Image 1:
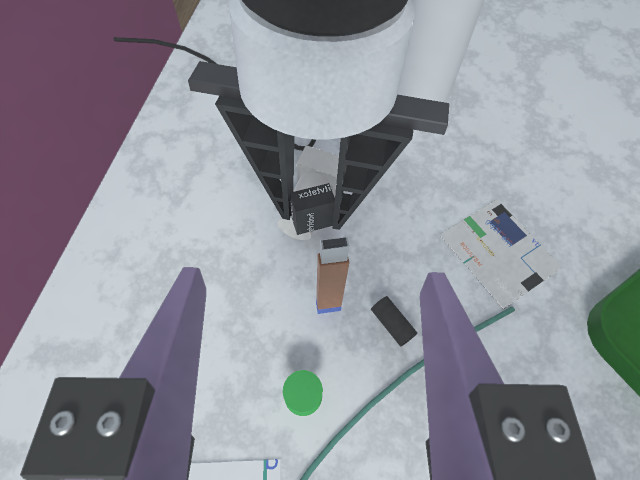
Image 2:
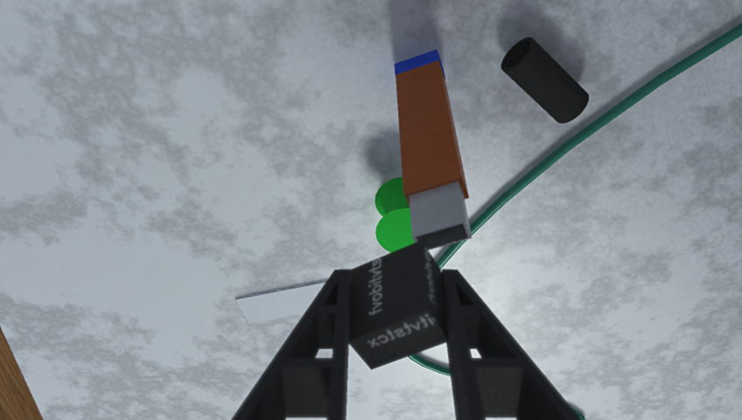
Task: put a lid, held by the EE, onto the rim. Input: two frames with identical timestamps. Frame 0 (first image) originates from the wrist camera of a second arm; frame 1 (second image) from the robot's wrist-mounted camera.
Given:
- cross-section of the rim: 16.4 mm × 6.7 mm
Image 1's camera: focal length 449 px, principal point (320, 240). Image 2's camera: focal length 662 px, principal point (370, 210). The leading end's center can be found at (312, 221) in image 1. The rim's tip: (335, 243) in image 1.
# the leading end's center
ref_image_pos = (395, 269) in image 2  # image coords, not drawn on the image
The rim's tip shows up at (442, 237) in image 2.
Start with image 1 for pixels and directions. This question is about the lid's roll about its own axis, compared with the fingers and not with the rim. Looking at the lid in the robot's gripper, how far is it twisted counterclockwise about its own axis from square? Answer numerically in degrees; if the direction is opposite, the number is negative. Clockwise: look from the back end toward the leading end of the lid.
+29.0
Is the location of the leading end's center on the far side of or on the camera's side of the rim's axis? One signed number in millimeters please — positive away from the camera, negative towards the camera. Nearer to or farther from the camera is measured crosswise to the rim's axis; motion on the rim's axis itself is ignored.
+4.6
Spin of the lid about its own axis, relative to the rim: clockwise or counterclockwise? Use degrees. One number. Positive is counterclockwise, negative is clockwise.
+8.7
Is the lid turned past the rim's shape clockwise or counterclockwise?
counterclockwise
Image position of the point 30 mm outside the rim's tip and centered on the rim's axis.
(337, 218)
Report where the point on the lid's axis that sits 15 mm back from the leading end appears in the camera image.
(312, 208)
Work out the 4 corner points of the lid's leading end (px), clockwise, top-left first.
(291, 217), (327, 208), (333, 225), (297, 235)
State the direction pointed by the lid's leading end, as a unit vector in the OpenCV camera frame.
[-0.02, 0.46, 0.89]
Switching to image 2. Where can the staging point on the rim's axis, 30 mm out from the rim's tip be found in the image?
(452, 310)
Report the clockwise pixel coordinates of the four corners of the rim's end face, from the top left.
(412, 236), (466, 221), (472, 238), (419, 252)
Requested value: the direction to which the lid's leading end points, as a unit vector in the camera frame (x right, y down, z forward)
[0.00, -0.60, 0.80]
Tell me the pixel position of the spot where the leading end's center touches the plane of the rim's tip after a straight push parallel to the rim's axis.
(393, 231)
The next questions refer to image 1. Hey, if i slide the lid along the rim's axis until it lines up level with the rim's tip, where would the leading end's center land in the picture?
(312, 235)
